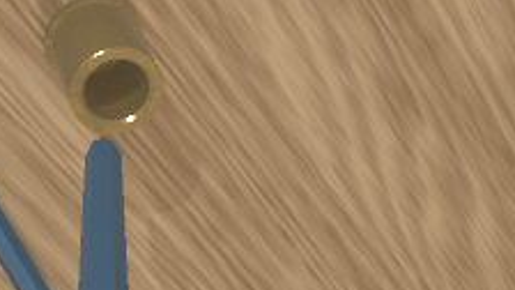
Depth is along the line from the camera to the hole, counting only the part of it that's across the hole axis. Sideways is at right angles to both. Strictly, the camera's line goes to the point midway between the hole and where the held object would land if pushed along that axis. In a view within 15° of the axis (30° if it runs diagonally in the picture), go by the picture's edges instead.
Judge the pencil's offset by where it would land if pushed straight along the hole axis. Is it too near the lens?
No
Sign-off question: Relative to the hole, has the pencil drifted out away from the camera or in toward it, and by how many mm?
Out away from the camera, 9.9 mm
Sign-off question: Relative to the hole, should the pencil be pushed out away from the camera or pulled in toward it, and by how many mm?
In toward the camera, 9.9 mm
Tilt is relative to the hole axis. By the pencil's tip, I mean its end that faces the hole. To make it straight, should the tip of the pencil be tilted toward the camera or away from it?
The tip should be tilted 12.4° toward the camera.
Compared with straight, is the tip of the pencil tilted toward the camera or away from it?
The tip is tilted 12.4° away from the camera.
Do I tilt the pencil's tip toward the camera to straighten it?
Yes.
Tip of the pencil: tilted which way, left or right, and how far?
7.4° to the right
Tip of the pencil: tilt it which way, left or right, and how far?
7.4° to the left
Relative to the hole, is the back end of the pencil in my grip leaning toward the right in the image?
No
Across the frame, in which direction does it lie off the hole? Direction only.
left
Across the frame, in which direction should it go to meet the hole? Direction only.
right
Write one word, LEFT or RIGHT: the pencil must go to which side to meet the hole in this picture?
RIGHT
